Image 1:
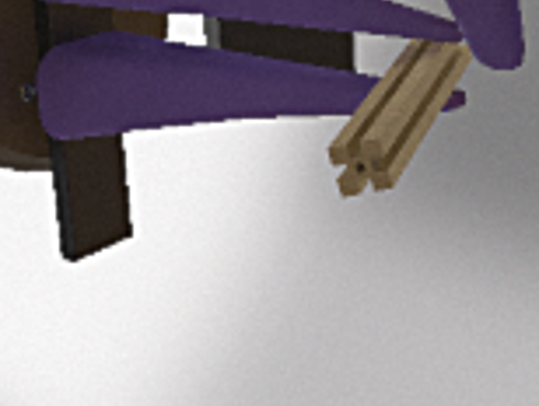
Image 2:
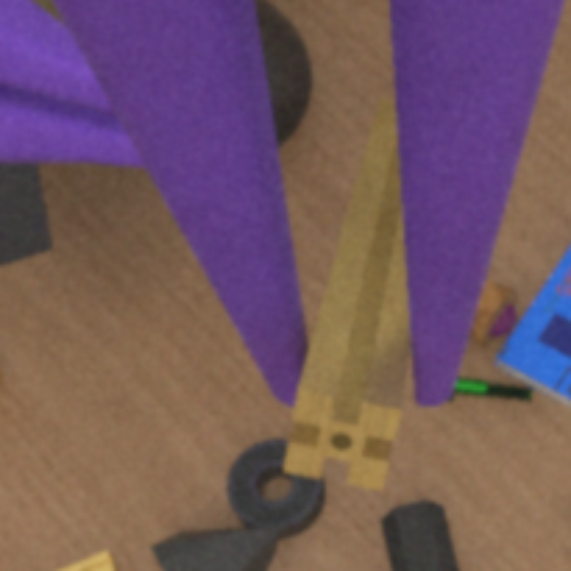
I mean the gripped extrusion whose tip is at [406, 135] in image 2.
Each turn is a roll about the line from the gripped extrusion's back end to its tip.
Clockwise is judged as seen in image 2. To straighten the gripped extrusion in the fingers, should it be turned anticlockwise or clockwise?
Anticlockwise
